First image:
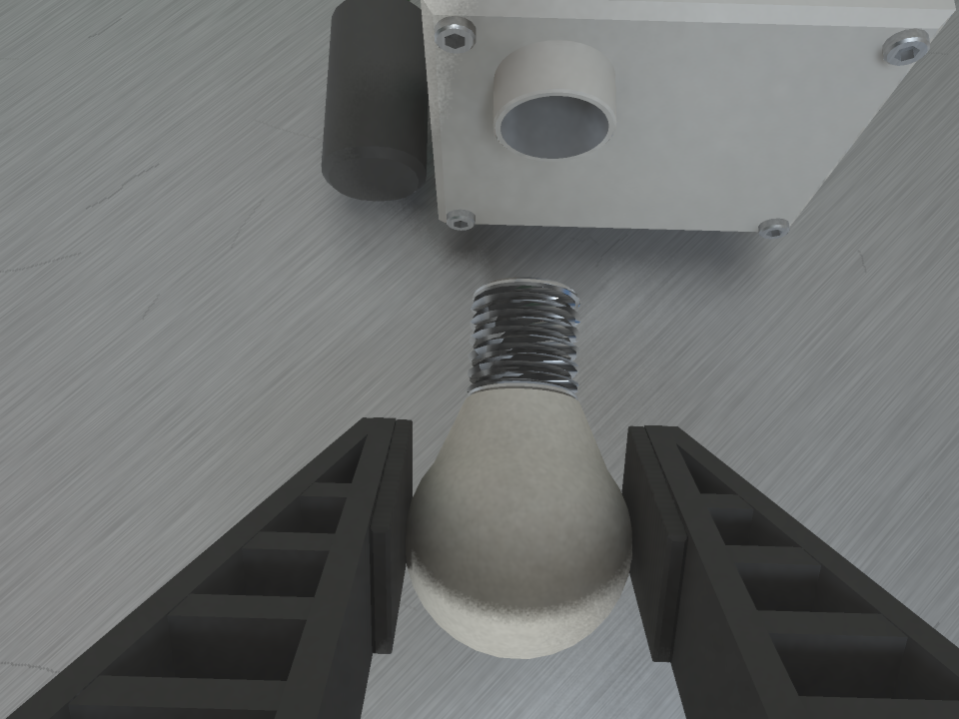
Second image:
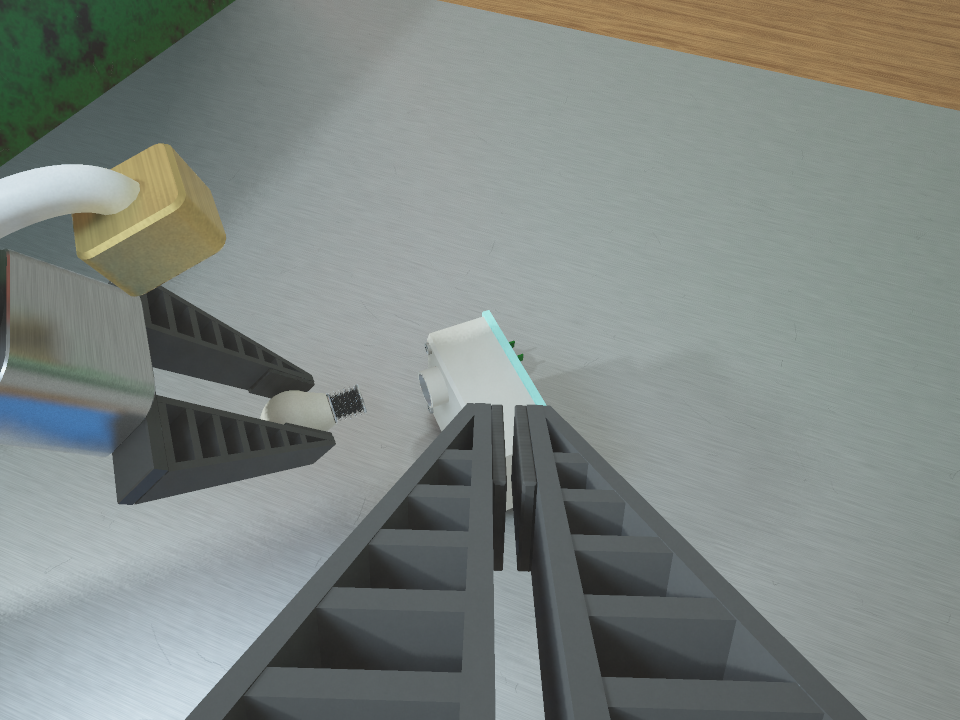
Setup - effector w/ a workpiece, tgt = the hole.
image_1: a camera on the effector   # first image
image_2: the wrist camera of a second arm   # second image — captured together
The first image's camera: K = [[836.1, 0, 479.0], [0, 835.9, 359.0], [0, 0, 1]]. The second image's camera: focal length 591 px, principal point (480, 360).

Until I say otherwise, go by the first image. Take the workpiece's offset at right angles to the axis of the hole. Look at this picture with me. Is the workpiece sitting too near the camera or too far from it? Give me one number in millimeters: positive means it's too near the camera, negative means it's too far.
+5.3 mm

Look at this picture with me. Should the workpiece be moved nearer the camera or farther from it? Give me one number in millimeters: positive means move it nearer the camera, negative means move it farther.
-5.3 mm

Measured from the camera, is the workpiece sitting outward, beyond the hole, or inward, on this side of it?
Inward

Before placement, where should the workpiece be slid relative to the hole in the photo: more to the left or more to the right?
It should be slid more to the right.

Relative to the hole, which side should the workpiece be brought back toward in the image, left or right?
Right
